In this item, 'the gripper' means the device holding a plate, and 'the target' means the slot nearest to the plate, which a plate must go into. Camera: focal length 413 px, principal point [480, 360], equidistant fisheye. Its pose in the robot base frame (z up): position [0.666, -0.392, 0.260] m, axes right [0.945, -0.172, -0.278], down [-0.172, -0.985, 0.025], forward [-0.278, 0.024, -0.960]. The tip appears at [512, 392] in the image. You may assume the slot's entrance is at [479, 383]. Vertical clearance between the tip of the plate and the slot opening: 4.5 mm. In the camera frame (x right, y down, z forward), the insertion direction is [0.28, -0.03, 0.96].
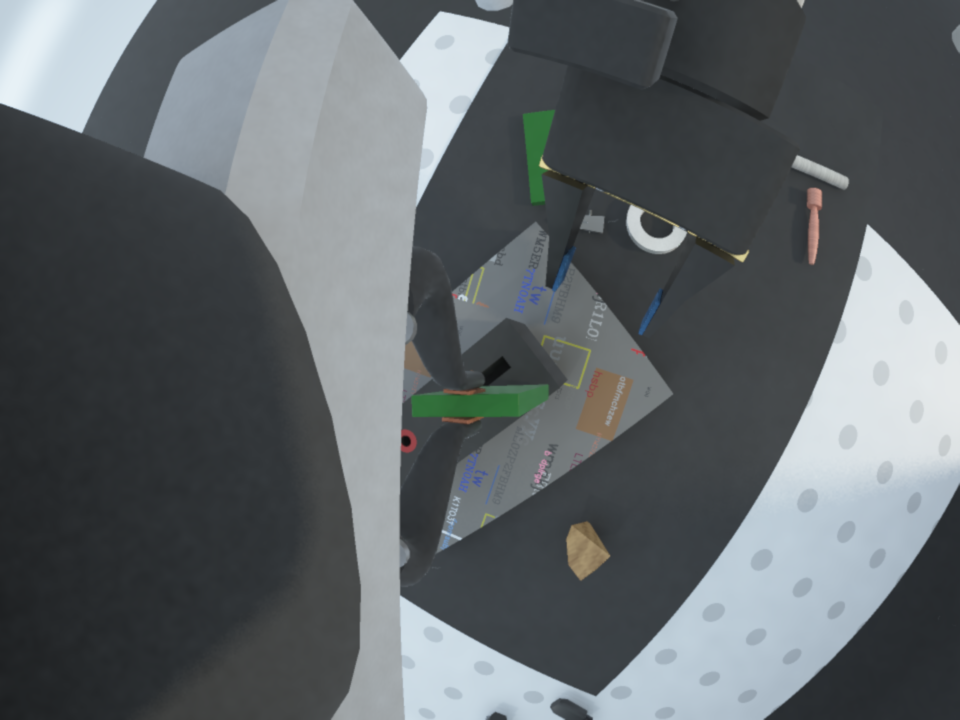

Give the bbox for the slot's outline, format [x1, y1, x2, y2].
[449, 355, 511, 409]
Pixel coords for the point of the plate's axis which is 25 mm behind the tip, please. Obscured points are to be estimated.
[499, 396]
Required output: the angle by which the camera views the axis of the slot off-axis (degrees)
17
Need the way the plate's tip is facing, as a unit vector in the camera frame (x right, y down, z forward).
[0.28, 0.02, 0.96]
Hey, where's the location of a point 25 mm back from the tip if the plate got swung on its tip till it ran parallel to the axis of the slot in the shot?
[499, 399]
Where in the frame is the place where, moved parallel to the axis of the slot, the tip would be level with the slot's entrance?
[514, 391]
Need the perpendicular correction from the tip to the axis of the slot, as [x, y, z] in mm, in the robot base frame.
[-15.6, 6.6, 0.0]
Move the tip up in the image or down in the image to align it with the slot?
Up
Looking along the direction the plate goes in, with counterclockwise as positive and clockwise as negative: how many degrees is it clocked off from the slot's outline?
-35°
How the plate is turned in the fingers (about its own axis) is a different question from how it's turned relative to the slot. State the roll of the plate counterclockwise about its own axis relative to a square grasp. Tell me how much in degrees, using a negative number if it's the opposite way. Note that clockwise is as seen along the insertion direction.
5
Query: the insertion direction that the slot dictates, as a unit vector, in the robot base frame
[0.00, 0.00, -1.00]
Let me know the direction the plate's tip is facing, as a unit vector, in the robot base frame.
[-0.01, -0.05, -1.00]
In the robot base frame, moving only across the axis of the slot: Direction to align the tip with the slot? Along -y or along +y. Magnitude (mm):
7 mm +y
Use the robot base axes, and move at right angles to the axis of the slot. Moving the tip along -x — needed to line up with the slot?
Yes
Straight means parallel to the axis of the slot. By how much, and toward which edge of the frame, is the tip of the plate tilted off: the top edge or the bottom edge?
3° toward the bottom edge
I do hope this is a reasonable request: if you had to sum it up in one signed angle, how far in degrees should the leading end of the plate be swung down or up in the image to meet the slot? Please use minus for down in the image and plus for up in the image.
+3°
